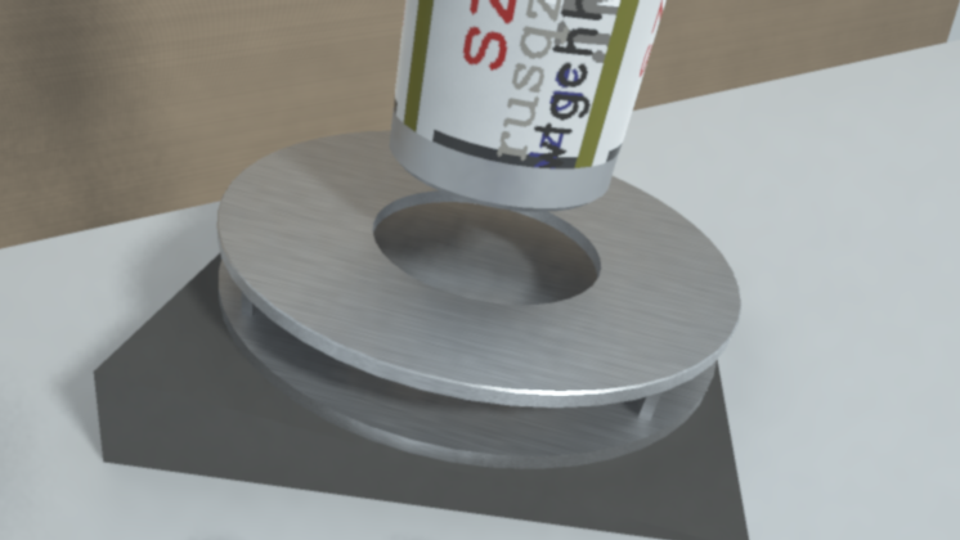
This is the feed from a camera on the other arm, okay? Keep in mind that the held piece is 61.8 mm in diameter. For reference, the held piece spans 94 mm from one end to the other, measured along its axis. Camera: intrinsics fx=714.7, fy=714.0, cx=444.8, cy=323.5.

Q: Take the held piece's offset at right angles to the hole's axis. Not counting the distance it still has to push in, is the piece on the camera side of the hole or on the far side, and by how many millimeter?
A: On the far side, 8.6 mm.

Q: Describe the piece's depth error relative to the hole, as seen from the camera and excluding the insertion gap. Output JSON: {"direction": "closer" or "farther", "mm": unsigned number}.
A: {"direction": "farther", "mm": 8.6}

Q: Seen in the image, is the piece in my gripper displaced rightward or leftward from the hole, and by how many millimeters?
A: Leftward, 1.4 mm
